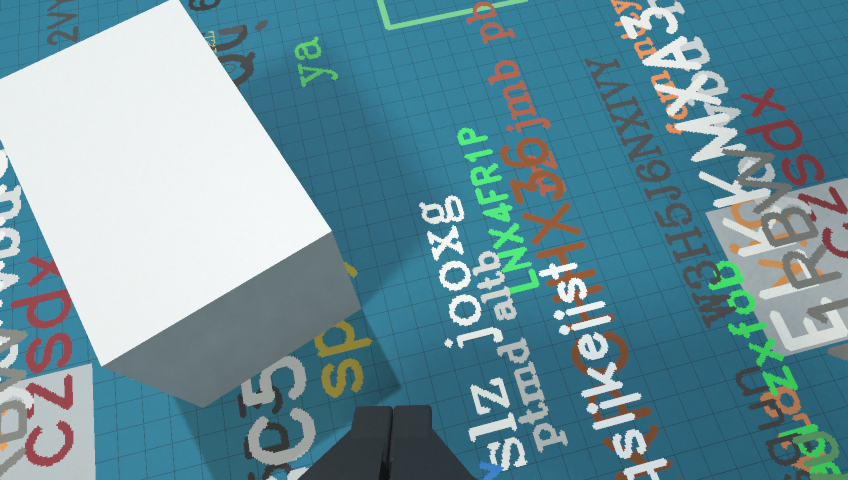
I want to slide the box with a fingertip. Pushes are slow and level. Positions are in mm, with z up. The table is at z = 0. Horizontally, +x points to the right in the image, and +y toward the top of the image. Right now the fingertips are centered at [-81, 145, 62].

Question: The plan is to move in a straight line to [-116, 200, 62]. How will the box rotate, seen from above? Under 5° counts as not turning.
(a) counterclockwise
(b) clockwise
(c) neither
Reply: a

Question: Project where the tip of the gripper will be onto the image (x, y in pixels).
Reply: [280, 220]

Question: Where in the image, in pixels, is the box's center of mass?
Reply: [190, 210]

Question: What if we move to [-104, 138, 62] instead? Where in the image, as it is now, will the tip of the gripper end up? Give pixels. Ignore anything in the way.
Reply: [304, 446]

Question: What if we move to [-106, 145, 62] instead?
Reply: [294, 418]

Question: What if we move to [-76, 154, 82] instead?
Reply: [411, 364]

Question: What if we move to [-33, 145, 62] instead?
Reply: [585, 418]

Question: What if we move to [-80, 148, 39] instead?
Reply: [404, 415]
